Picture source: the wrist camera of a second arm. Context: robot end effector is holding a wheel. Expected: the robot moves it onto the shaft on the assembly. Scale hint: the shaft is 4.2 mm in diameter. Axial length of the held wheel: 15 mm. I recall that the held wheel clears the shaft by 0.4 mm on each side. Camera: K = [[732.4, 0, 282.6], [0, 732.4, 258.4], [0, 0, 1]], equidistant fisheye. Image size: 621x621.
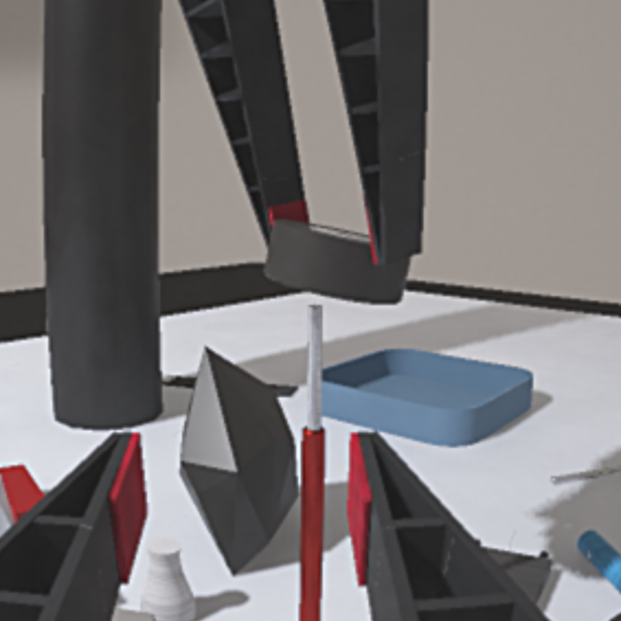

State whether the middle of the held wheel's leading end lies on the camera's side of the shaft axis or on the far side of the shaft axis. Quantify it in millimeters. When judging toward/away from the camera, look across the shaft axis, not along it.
Hard to tell from this view: somewhere between 14.0 mm to the camera's side and 1.0 mm to the far side. I'd look again from closer, or from another side.
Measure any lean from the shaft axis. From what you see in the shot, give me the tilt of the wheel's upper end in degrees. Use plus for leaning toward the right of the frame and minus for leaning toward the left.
11°
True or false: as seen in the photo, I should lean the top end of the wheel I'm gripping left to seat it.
True
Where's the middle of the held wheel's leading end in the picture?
(332, 287)
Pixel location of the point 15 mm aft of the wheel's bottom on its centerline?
(343, 235)
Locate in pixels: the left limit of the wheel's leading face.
(263, 273)
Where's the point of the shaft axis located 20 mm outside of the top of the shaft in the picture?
(316, 235)
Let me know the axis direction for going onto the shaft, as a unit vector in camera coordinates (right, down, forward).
[0.00, 0.99, 0.11]
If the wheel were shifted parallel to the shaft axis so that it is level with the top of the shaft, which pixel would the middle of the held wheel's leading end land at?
(332, 306)
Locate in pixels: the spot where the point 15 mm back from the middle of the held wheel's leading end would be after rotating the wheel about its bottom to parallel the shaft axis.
(333, 234)
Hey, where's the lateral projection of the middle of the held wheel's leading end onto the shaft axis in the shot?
(315, 286)
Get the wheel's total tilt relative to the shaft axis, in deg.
11°
